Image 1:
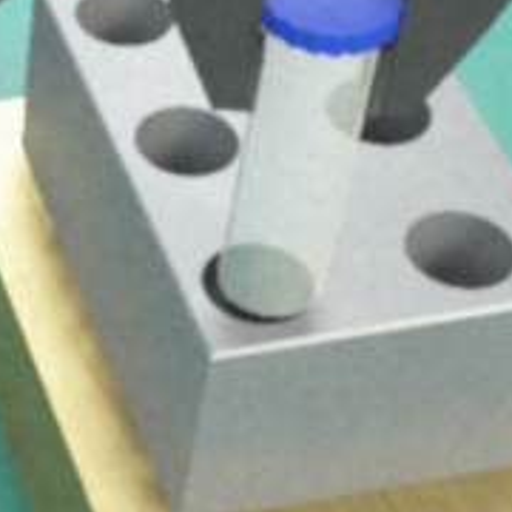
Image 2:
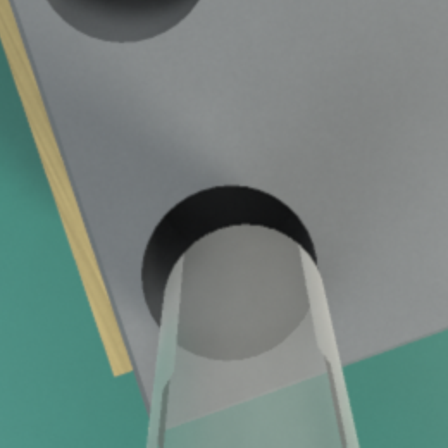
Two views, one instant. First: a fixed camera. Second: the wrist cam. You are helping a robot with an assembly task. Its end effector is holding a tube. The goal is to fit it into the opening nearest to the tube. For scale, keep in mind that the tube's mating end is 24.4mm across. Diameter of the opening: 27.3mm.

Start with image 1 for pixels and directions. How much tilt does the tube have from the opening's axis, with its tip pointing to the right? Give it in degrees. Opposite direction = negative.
0

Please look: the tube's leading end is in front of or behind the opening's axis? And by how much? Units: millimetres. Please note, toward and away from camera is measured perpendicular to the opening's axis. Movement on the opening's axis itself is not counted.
3 mm in front

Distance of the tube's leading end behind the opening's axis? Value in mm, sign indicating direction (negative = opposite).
-3

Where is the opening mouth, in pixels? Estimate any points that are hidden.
(257, 283)

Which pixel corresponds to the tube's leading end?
(269, 282)

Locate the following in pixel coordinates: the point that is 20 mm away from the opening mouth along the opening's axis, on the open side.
(269, 224)

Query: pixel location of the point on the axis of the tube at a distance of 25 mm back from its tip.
(285, 207)

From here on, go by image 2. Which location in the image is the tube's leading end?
(244, 302)

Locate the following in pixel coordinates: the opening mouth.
(229, 273)

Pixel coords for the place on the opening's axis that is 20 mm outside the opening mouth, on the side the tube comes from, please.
(231, 337)

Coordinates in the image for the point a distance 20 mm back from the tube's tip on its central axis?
(248, 373)

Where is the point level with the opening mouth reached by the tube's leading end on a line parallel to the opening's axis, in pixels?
(243, 291)

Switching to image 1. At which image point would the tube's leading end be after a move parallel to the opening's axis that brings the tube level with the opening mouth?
(267, 292)
